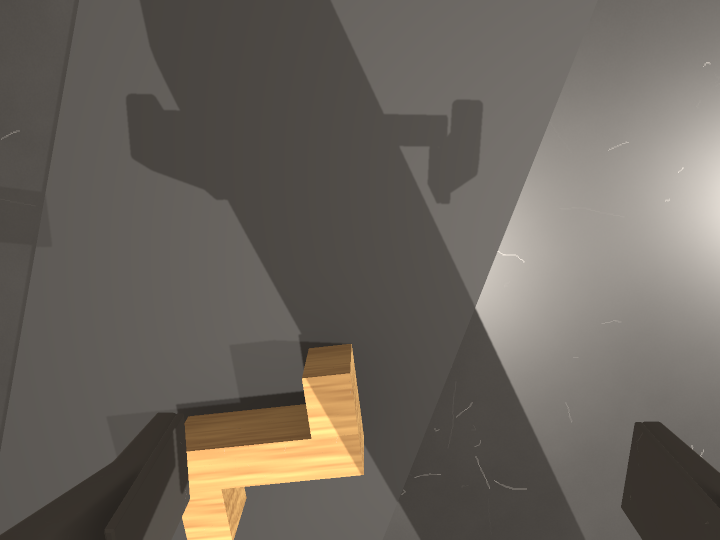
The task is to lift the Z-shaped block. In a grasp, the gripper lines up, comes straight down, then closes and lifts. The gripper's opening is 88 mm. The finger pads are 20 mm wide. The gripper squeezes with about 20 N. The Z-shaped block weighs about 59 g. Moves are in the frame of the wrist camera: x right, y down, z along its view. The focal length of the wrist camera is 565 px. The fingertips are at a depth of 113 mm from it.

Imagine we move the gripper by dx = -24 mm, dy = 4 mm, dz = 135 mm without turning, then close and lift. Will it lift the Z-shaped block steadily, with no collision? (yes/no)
yes

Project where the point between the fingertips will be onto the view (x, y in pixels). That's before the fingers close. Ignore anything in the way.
(327, 367)

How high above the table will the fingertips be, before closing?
26 mm

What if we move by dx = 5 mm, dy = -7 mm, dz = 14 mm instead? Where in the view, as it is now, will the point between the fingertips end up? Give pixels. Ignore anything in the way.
(424, 406)

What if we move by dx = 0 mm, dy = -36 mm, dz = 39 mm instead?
(395, 279)

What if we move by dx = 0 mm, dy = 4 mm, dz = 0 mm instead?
(407, 483)

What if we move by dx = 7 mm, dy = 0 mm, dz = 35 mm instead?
(422, 415)

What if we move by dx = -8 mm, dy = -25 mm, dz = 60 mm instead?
(364, 314)

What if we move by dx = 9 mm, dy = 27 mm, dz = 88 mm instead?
(410, 453)

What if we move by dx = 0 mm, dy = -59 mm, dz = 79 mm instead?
(387, 208)
